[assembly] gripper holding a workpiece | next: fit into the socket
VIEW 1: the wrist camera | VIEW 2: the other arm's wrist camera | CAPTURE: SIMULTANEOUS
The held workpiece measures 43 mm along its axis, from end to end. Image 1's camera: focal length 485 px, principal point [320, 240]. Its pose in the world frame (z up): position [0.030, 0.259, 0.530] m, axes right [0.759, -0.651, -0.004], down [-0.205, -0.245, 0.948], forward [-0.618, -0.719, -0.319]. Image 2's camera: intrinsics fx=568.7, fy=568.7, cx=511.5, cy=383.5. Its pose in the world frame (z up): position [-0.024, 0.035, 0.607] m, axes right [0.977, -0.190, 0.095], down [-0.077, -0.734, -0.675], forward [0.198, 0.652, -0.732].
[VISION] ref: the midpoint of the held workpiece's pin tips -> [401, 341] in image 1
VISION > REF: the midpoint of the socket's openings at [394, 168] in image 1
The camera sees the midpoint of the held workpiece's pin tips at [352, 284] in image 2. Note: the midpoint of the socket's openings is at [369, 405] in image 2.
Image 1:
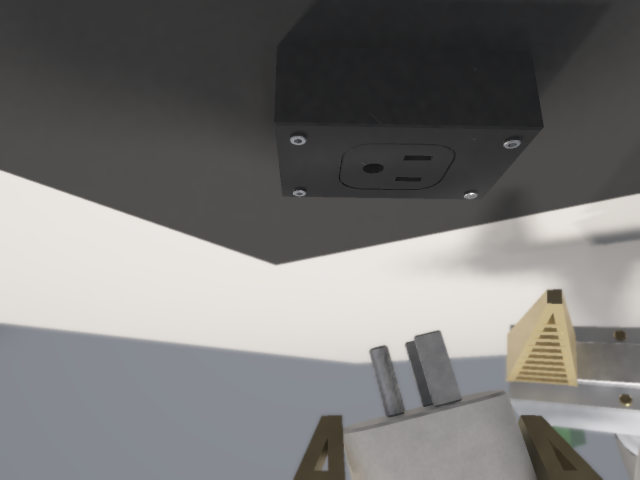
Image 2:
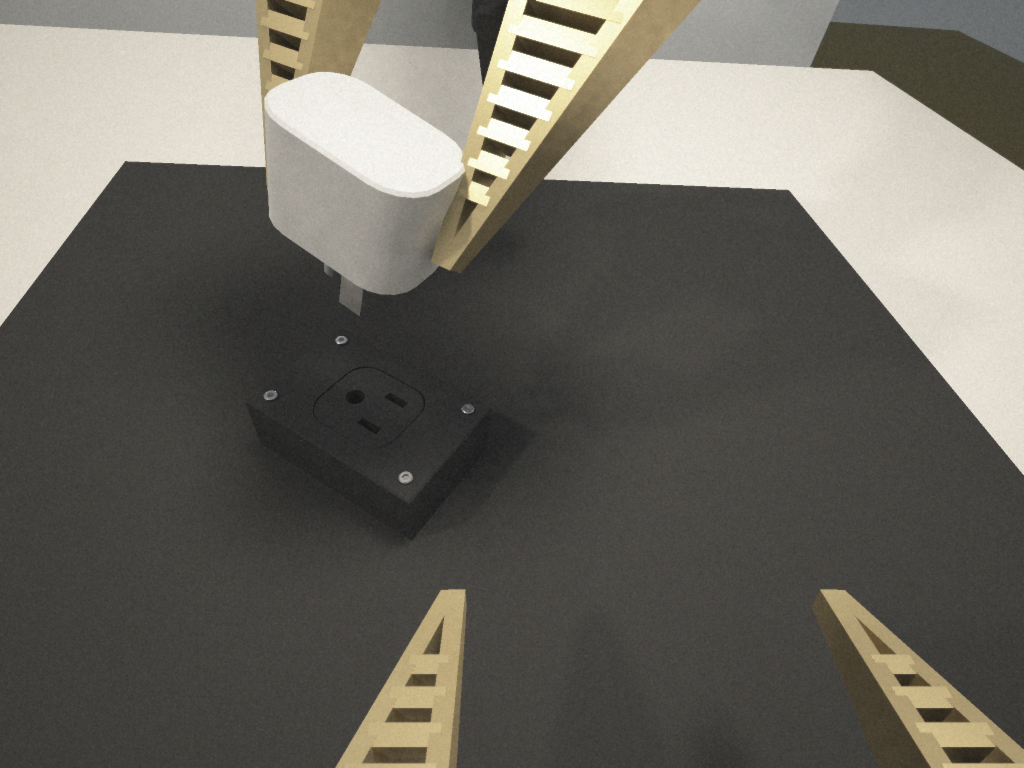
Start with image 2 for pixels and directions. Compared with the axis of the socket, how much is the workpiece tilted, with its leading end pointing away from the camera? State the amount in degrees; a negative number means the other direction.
9.5
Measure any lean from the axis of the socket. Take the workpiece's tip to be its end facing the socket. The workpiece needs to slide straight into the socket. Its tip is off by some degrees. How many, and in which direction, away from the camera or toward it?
9.5 degrees, away from the camera.
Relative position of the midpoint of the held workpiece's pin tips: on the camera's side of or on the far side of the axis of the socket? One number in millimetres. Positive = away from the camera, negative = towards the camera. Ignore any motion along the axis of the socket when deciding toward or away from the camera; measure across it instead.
0.4
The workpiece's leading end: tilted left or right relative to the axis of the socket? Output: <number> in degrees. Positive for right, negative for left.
-9.6
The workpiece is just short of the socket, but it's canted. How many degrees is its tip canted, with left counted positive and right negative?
+9.6°
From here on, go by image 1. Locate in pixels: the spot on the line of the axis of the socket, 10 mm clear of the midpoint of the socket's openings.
[396, 202]
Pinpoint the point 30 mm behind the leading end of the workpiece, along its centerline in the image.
[438, 473]
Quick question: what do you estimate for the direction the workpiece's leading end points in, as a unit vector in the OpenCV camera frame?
[-0.23, -0.92, 0.31]
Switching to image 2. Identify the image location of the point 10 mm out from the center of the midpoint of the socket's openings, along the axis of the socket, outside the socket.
[367, 383]
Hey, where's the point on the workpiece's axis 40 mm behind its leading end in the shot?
[367, 143]
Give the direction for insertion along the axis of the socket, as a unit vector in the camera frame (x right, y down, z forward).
[-0.09, 0.67, 0.73]
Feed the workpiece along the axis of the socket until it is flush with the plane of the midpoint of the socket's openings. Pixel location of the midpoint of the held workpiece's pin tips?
[368, 404]
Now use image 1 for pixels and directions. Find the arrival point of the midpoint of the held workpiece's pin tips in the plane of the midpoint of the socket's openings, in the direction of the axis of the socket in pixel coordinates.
[392, 168]
